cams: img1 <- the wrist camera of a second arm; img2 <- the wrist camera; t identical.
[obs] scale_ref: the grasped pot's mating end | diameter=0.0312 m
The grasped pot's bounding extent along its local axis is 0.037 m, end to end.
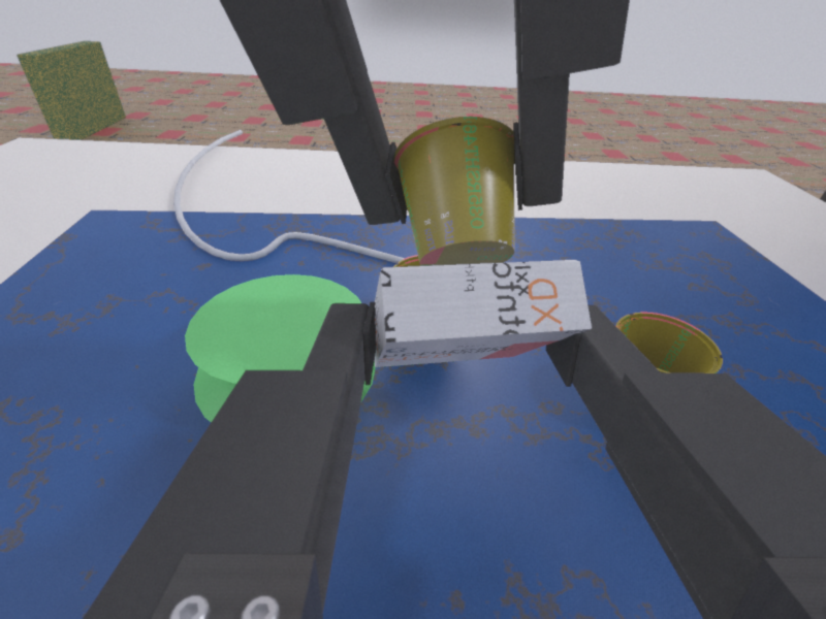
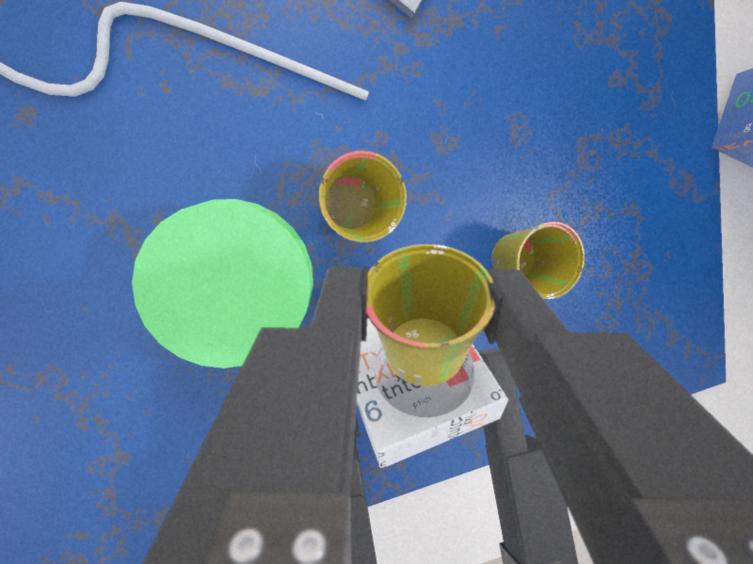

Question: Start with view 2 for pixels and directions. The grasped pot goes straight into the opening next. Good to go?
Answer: Yes. It's lined up and straight, so push it straight in.
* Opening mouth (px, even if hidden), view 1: (469,288)
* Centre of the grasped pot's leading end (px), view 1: (466,258)
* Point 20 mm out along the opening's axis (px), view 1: (462,229)
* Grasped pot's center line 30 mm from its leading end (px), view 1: (457,176)
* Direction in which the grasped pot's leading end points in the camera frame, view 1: [0.08, 0.98, -0.20]
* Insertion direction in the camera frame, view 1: [0.09, 0.98, -0.20]
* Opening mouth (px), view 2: (423,368)
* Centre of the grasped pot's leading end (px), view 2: (424,349)
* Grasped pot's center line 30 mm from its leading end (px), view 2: (427,303)
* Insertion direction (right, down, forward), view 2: [0.07, 0.64, 0.77]
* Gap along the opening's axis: 11 mm
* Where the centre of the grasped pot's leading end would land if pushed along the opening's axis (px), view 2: (423,363)
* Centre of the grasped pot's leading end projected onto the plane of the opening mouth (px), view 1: (470,289)
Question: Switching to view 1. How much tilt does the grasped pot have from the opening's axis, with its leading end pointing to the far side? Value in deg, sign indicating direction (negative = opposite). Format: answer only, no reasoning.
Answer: 0.0
